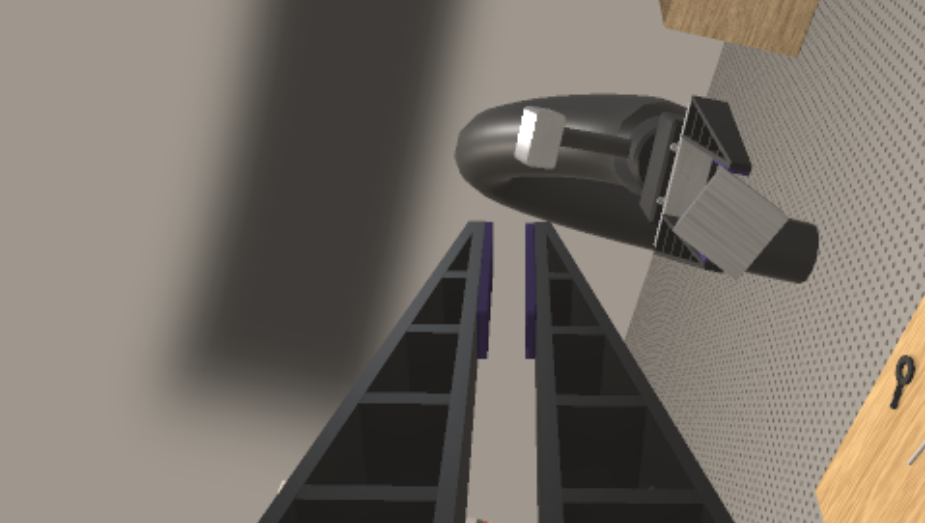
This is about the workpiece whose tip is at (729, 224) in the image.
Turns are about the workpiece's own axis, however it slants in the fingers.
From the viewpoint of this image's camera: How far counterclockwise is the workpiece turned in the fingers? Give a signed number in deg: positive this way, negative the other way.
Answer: -24

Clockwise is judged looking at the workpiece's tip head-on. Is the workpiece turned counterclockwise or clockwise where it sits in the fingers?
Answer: clockwise

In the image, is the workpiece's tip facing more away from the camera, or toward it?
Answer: toward
